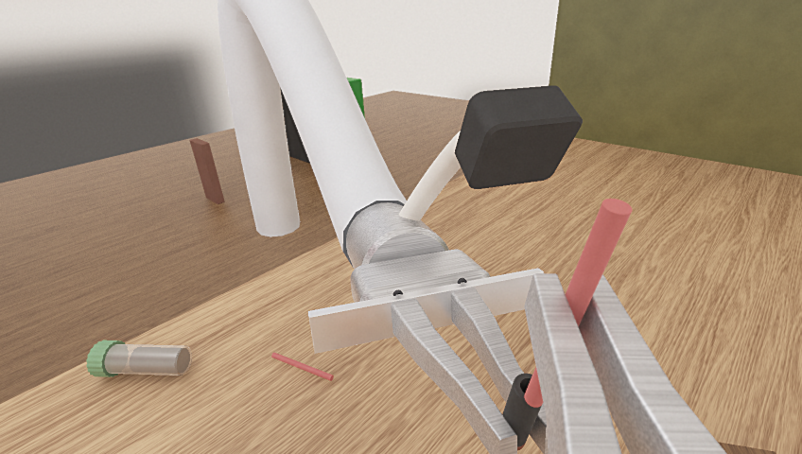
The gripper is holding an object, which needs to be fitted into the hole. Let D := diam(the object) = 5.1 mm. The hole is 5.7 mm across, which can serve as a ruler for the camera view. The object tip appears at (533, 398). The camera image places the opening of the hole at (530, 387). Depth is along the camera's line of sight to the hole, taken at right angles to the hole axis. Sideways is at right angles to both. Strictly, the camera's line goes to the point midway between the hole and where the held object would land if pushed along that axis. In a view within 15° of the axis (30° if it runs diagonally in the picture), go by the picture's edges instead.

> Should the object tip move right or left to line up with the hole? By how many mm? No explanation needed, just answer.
Left, 2.0 mm

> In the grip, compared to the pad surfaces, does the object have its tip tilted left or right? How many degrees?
Left, 1°

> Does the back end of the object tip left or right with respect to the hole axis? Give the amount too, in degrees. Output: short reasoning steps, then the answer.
Tip at (533, 398)
50 mm back along its center line: (589, 269)
If it were straight, that would be at (586, 268)
The difference has a component of 3.3 px right
At about 5.31 px/mm, that's 3.3 / 5.31 = 0.6 mm
Its back end leans asin(0.6 / 50) = 1° that way, so its tip points left
=> Right, 1°

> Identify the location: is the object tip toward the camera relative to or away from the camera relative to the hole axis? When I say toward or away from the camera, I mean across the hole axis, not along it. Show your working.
Tip at (533, 398), hole at (530, 387)
Gap along the axis ≈ 1.5 mm
Pushed straight in, it lands at (532, 401)
Its miss has a component of 11.6 px toward the camera
Scale that way ≈ 2.95 px/mm
Offset = 11.6 / 2.95 = 3.9 mm
=> Toward

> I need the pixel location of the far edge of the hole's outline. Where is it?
(533, 379)

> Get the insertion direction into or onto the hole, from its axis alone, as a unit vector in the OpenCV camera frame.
[-0.02, 0.79, 0.61]

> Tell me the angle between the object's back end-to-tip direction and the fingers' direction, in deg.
90°
